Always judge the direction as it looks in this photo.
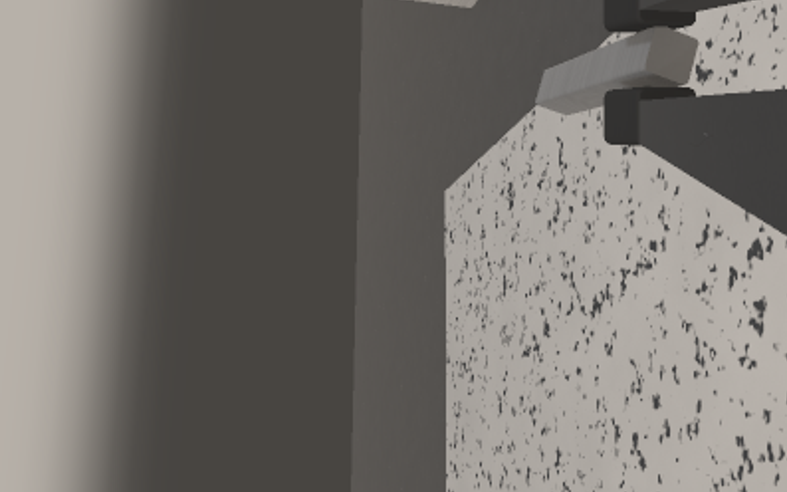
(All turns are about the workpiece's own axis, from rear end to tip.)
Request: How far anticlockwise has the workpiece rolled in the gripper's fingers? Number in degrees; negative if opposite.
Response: -18
